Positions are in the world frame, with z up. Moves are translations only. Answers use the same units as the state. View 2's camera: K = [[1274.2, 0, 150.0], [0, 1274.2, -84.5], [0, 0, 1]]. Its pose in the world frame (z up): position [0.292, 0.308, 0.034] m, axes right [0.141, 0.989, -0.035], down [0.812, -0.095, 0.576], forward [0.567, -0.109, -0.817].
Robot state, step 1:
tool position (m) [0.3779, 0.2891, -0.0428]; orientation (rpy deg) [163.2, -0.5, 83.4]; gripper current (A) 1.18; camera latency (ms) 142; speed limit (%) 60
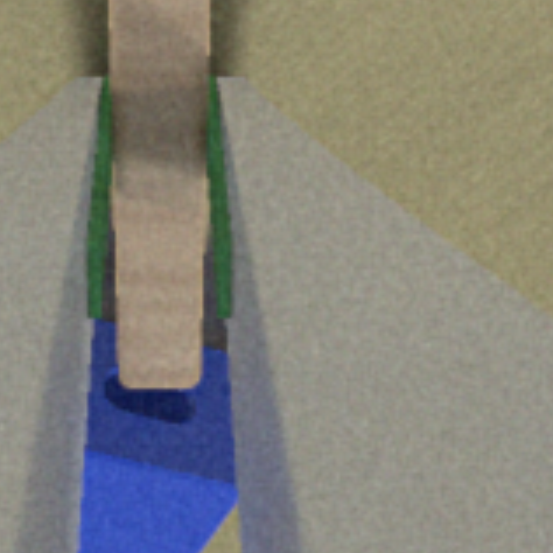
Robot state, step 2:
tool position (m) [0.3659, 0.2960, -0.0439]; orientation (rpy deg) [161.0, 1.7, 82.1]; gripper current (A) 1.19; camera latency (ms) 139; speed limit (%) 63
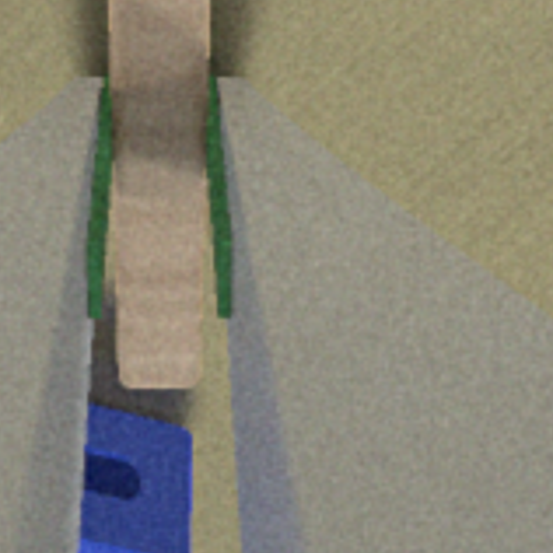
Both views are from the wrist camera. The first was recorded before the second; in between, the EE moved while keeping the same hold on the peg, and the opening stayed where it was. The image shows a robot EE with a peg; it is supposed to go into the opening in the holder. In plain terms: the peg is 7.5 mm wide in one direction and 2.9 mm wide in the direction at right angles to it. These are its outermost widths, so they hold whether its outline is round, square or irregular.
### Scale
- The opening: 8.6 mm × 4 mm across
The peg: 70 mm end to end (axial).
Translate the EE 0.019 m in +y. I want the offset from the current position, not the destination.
[0.0000, 0.0190, 0.0000]
